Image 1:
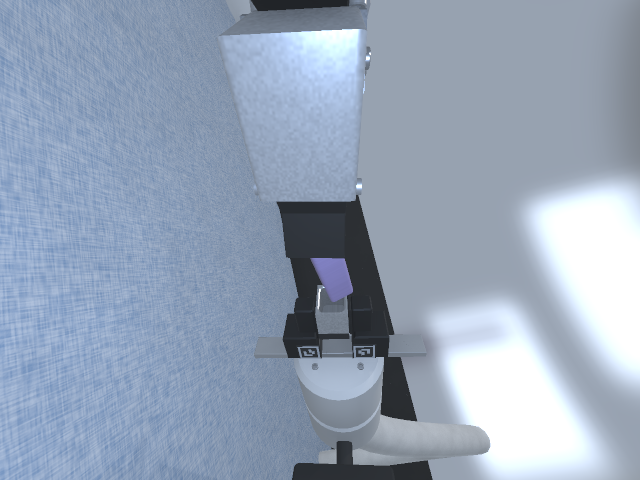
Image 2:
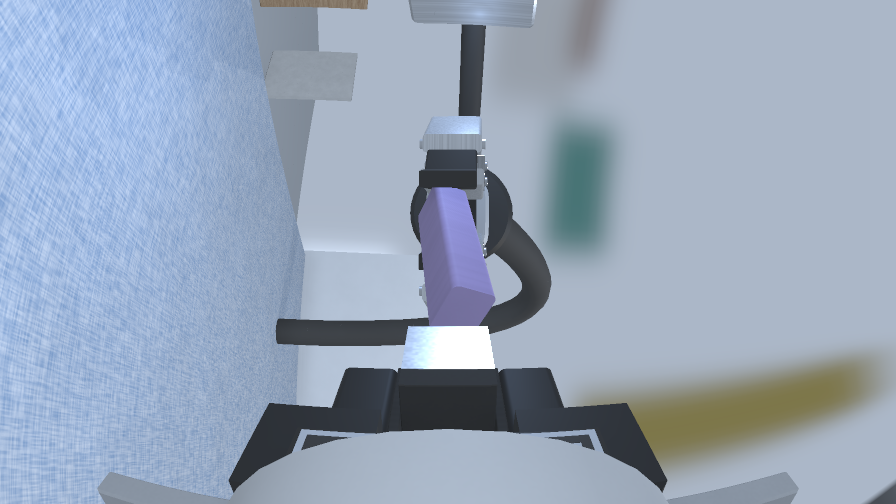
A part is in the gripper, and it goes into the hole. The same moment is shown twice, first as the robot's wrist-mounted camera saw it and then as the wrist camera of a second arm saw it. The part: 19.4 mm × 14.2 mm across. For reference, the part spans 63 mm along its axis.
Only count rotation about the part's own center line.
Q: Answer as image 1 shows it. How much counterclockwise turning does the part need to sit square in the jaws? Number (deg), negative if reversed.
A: -21
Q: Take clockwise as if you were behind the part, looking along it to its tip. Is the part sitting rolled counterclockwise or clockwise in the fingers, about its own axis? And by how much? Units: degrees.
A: Counterclockwise, 21°
